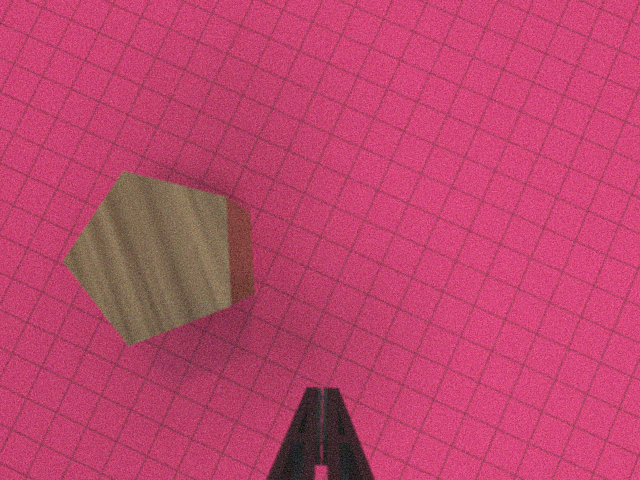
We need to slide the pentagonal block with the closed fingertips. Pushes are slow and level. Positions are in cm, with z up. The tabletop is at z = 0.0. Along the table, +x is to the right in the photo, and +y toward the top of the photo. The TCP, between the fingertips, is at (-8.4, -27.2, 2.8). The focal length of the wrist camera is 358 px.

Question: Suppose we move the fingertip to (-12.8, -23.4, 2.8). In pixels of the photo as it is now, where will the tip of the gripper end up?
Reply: (193, 283)

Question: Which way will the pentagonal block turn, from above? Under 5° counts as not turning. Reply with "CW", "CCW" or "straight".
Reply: straight

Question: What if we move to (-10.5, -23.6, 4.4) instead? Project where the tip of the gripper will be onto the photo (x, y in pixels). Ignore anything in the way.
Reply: (249, 296)

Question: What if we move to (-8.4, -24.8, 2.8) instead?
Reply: (322, 327)
